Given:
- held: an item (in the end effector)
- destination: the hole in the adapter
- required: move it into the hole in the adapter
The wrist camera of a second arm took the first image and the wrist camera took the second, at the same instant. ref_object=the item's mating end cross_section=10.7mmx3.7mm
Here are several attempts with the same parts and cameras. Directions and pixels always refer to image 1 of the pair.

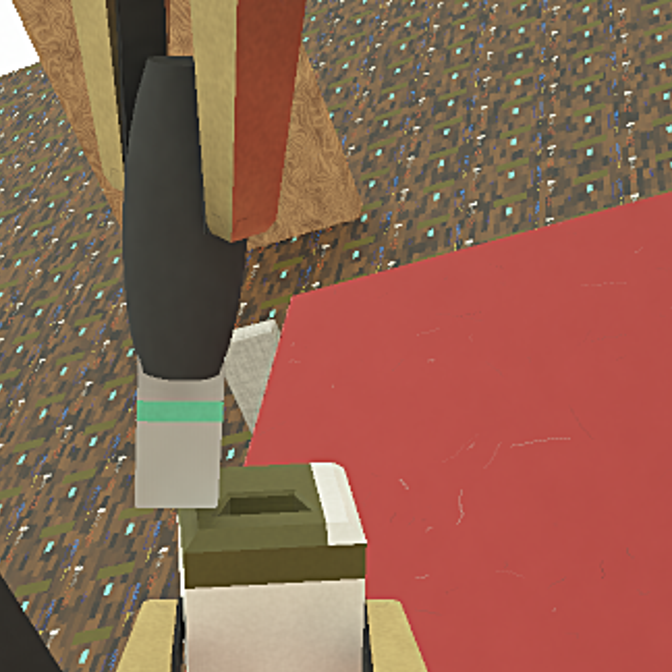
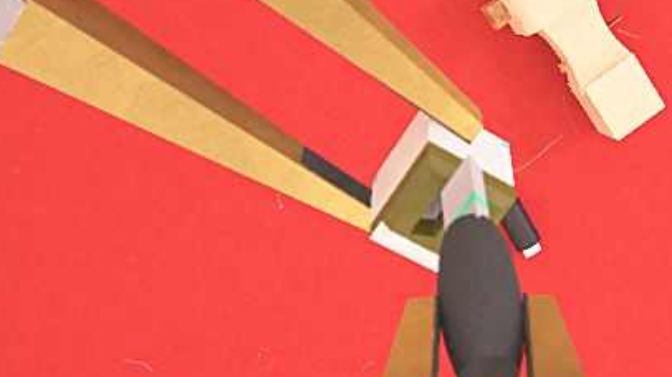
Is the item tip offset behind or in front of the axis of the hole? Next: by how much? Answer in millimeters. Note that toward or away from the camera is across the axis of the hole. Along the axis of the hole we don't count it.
2 mm in front

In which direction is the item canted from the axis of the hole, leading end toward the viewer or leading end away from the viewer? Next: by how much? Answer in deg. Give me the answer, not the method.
6.5° toward

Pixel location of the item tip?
(174, 502)

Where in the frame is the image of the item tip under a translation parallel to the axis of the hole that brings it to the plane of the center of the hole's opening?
(175, 510)

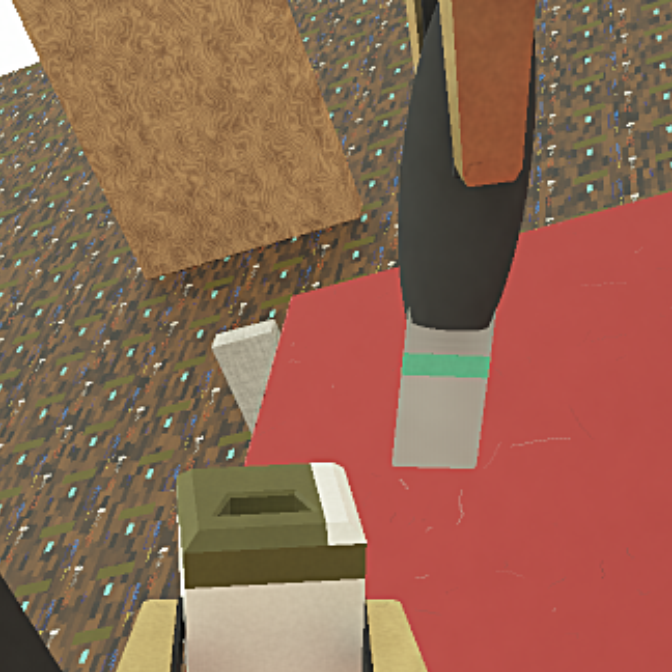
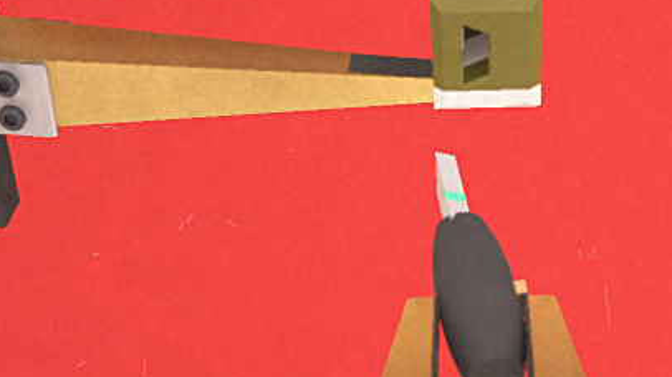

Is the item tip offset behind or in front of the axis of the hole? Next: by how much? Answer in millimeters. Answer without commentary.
3 mm in front

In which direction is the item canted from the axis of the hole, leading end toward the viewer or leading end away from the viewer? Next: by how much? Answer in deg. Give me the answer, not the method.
9.9° toward

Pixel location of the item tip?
(430, 463)

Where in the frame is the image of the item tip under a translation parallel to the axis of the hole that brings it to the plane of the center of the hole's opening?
(427, 518)

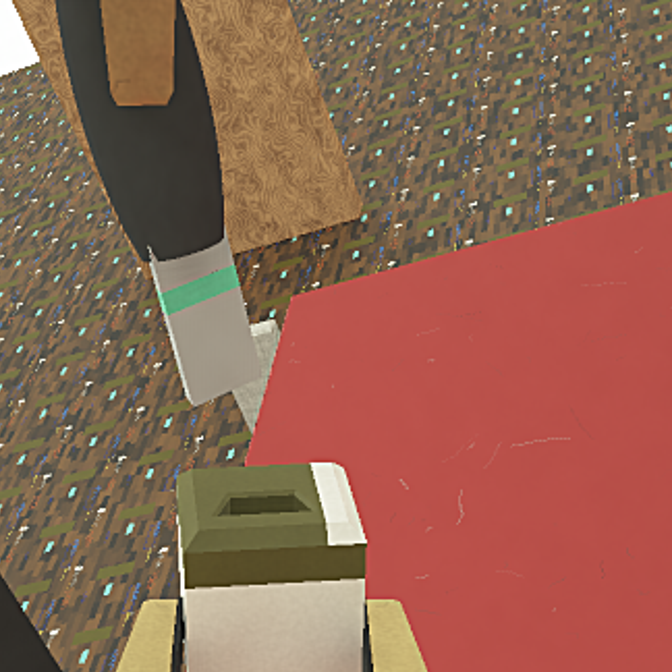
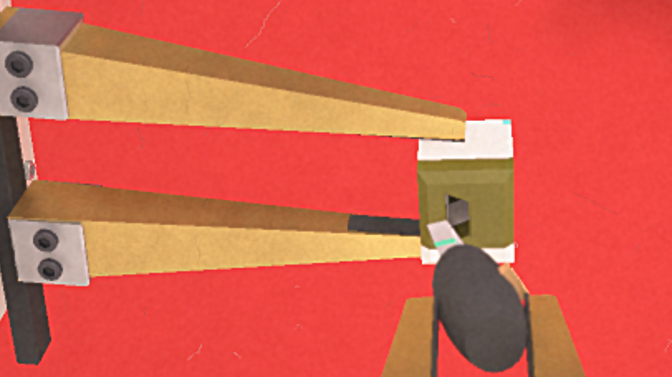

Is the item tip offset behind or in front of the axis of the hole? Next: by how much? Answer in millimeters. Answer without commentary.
2 mm in front

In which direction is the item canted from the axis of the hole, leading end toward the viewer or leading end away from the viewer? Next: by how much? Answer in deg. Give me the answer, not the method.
8.1° toward

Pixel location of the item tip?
(220, 390)

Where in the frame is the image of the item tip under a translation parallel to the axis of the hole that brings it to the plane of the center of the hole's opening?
(223, 509)

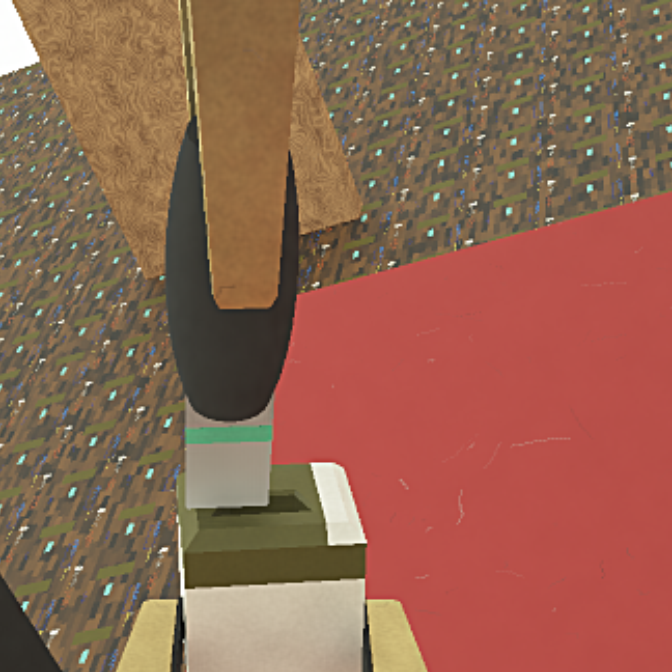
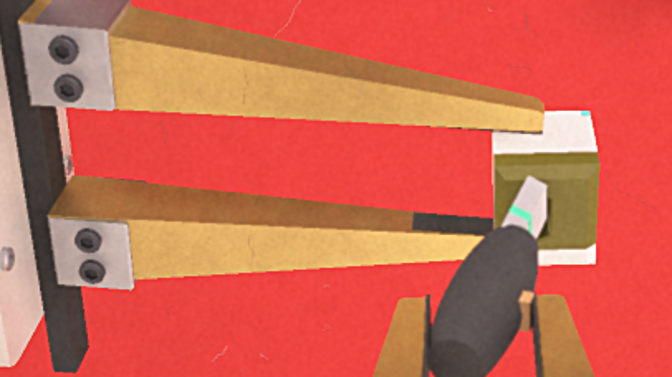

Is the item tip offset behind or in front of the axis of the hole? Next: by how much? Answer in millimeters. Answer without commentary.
0 mm

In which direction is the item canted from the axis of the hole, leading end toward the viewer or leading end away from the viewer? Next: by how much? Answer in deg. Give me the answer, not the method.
17.1° away

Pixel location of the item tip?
(225, 497)

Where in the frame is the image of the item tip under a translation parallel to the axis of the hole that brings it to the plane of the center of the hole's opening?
(226, 503)
